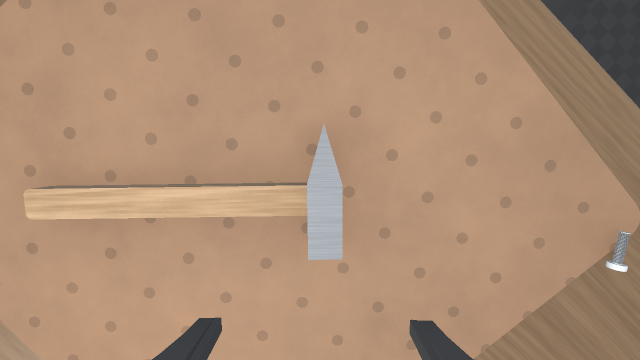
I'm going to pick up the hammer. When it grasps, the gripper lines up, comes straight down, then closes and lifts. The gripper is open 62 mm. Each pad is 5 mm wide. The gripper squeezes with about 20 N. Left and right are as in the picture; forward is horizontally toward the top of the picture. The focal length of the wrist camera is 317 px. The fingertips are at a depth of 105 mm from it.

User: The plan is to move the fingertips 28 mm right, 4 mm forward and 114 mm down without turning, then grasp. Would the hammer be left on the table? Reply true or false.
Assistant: true
